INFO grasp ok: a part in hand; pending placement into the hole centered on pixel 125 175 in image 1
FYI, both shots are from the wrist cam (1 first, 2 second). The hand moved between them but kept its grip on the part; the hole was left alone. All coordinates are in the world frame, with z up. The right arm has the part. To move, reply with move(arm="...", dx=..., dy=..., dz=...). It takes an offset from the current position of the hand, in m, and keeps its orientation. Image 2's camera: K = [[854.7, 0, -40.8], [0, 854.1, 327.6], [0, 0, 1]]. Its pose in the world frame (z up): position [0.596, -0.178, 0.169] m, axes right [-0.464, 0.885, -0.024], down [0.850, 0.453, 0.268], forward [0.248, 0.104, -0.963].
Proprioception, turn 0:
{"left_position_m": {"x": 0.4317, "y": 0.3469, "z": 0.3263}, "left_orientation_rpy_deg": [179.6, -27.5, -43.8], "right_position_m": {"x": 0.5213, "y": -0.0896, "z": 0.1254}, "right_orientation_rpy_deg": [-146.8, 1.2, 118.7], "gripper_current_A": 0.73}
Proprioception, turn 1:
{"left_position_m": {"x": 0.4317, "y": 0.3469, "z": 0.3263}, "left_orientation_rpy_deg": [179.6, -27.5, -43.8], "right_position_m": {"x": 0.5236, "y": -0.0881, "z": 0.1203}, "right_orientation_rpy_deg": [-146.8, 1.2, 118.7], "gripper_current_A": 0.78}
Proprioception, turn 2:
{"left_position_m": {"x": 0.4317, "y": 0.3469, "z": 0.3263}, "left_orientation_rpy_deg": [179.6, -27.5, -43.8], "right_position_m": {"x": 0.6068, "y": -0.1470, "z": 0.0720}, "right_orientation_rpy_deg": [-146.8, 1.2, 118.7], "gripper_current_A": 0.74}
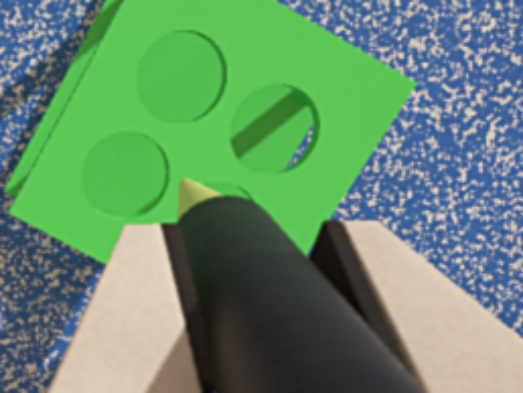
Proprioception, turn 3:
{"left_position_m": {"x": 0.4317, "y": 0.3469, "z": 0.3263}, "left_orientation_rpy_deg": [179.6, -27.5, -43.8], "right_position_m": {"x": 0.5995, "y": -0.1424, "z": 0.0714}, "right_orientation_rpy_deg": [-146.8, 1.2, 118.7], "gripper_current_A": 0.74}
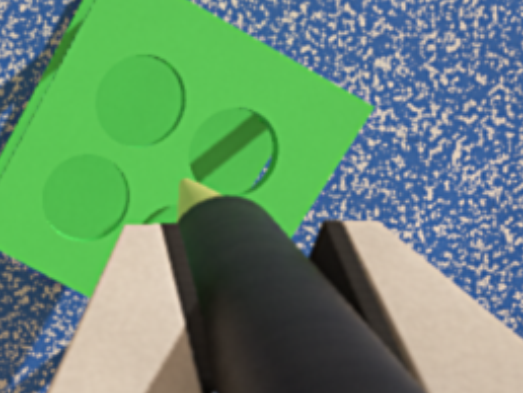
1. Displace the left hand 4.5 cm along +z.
move(arm="left", dx=0.0000, dy=0.0000, dz=0.0450)
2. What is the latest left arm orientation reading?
[179.6, -27.5, -43.8]
